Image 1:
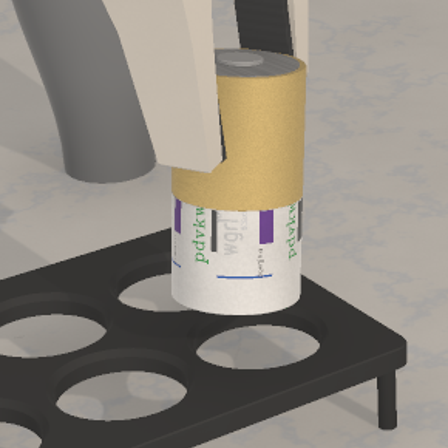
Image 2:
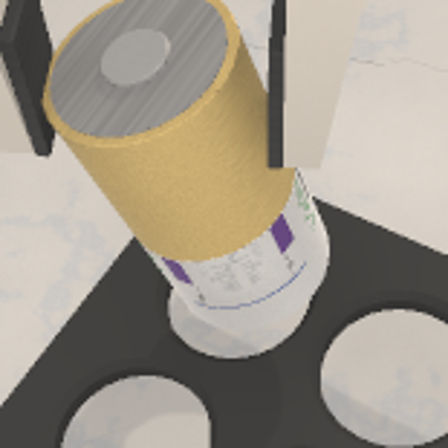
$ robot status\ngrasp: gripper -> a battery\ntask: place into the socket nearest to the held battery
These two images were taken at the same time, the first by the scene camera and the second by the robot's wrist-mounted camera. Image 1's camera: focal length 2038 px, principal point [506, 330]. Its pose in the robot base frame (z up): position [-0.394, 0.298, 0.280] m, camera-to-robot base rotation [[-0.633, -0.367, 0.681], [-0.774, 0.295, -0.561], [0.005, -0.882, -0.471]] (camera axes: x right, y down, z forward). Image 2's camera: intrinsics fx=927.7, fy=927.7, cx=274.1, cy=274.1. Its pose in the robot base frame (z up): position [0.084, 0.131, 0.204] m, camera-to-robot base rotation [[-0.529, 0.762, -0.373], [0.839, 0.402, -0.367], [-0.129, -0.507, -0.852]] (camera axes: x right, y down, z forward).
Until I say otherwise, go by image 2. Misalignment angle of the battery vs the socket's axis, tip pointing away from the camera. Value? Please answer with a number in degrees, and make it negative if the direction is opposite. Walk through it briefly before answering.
If it were straight, the battery would be seen about 33° from end-on
It's seen about 36° from end-on
Its tail end leans 36 - 33 = 3° away from the camera, so its tip points towards the camera
Answer: -3
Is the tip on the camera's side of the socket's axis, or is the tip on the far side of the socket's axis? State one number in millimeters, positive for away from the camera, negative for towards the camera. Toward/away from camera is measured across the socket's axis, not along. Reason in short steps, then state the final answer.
Image 2: tip at [253, 261], socket at [236, 287]
Image 1: tip at [235, 294], socket at [257, 335]
Let g be the gap along the axis, d the offset away from image 2's camera, and s the offset to the right in image 2
s ≈ 5.1 mm
In image 2 it looks 4.0 mm out along the axis: 0.52 g + 0.85 d - 0.02 s = 4.0
In image 1 it looks 10.7 mm out along the axis: 0.88 g - 0.09 d - 0.46 s = 10.7
Solving: g = 14.4 mm, d = -4.0 mm
Answer: -4.0
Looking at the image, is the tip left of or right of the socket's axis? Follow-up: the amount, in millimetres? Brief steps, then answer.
Tip at [253, 261], socket at [236, 287]
Gap along the axis ≈ 14.4 mm
Pushed straight in, it lands at [262, 295]
Its miss has a component of 22.8 px right
Scale that way ≈ 4.47 px/mm
Offset = 22.8 / 4.47 = 5.1 mm
Answer: 5.1 mm right
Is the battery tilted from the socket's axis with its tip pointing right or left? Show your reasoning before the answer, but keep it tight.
Tip at [253, 261]
50 mm back along its center line: [163, 106]
If it were straight, that would be at [207, 102]
The difference has a component of 43.3 px left
At about 6.09 px/mm, that's 43.3 / 6.09 = 7.1 mm
Its tail end leans asin(7.1 / 50) = 8° that way, so its tip points right
Answer: Right
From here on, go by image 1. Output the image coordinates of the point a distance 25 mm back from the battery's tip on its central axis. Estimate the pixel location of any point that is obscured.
[237, 201]
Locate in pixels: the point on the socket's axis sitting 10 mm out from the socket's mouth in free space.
[255, 301]
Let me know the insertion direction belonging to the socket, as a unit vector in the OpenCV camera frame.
[0.00, 0.88, 0.47]
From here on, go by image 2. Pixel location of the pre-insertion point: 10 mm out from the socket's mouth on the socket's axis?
[228, 264]
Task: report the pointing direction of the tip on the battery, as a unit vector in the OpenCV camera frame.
[0.28, 0.50, 0.82]
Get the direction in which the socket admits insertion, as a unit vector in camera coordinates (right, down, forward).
[0.13, 0.51, 0.85]
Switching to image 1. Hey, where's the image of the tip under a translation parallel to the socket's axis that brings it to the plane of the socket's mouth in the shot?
[239, 343]
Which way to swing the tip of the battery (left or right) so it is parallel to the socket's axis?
Right
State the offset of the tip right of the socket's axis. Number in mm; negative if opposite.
-4.9
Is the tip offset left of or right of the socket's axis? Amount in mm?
4.9 mm left
